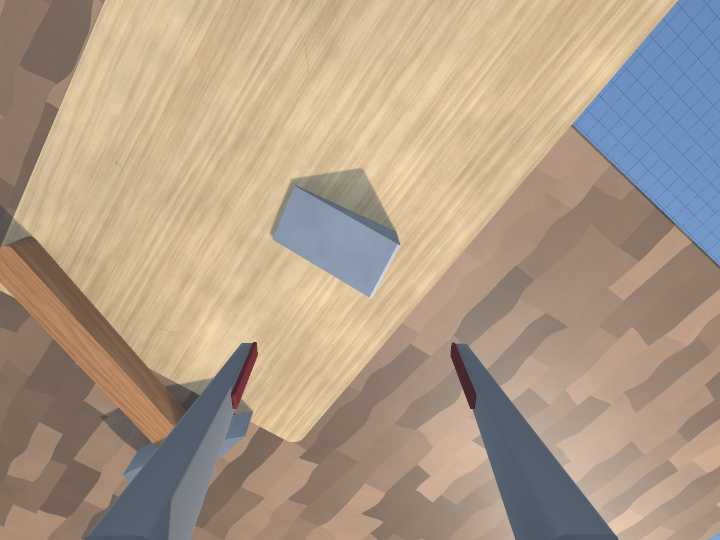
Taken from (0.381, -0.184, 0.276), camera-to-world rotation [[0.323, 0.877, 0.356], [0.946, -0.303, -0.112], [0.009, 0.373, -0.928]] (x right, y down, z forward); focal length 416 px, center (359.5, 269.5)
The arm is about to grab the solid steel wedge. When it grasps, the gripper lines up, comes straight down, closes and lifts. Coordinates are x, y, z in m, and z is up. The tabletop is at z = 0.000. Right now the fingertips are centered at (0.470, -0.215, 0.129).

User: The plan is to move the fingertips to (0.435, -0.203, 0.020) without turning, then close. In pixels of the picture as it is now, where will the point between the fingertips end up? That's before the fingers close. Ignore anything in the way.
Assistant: (354, 201)

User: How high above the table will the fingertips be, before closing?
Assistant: 0.020 m

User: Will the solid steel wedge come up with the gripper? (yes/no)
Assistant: no
